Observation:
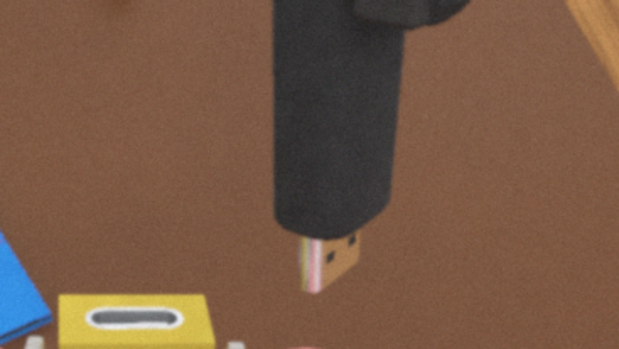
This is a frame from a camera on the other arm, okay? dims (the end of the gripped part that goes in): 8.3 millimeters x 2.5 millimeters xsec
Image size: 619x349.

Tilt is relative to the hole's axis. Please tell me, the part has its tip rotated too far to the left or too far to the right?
Too far to the right.
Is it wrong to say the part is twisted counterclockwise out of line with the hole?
No
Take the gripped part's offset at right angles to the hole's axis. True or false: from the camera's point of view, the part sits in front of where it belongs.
False
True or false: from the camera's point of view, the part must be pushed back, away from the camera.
False
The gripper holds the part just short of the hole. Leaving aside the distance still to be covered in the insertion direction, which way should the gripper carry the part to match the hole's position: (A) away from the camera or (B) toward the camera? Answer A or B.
B
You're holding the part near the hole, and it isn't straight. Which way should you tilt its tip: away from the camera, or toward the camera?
toward
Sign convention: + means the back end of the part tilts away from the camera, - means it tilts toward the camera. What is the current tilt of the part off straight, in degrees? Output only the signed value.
-5
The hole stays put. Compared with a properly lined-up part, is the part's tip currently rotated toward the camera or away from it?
The tip is rotated 5° away from the camera.
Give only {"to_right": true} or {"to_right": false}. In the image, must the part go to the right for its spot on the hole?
{"to_right": false}
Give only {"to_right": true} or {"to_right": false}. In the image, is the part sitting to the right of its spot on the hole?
{"to_right": true}
